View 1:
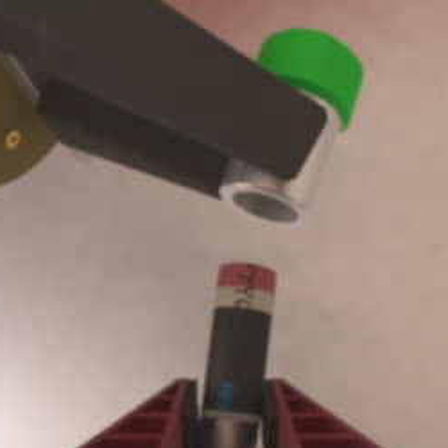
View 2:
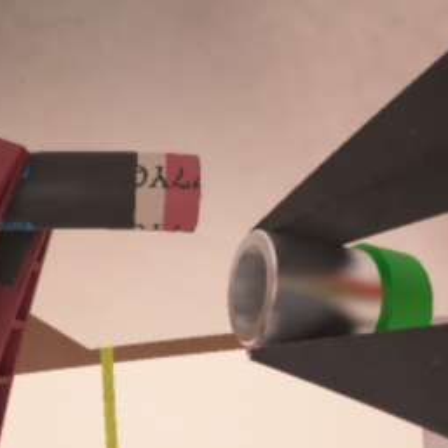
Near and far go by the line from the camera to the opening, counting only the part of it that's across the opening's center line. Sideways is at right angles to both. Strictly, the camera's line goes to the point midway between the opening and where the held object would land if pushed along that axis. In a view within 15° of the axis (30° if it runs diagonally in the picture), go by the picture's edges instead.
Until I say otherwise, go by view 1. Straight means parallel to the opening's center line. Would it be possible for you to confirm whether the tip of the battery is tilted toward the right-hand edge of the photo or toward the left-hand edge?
It is tilted toward the left-hand edge.
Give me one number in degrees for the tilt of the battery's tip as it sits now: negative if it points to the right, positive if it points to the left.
+11°
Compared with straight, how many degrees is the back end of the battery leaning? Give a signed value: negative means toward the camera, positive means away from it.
-2°
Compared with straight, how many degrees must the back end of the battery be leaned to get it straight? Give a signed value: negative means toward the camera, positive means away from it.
+2°
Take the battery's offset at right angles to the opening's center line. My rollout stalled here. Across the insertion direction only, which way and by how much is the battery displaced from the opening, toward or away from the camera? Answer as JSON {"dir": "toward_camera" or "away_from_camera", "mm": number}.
{"dir": "away_from_camera", "mm": 15.9}
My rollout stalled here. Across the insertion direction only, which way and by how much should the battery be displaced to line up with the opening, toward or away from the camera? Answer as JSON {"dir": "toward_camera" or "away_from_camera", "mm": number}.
{"dir": "toward_camera", "mm": 15.9}
